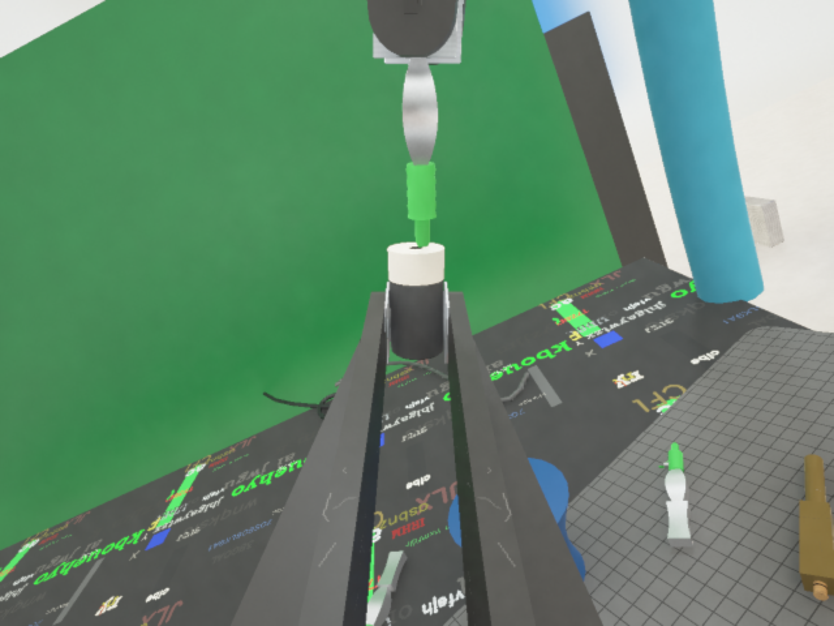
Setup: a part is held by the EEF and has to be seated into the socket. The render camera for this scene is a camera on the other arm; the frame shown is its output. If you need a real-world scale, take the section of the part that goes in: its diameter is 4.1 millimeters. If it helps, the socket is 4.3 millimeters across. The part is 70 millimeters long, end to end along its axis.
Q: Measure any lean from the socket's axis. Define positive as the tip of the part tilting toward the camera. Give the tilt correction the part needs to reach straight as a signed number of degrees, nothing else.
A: 6
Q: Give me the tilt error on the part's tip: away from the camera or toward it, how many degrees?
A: Away from the camera, 6°
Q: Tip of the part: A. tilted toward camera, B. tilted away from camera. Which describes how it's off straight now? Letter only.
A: B
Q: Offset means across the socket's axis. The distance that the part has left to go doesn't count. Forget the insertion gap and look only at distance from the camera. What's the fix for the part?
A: Move it away from the camera.
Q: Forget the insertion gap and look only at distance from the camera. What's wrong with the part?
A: Too close to the camera.
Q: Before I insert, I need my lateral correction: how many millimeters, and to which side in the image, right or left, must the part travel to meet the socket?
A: 2.0 mm, left
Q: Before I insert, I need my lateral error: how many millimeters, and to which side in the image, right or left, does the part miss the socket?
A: 2.0 mm, right
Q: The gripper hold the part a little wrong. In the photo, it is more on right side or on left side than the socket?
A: Right side
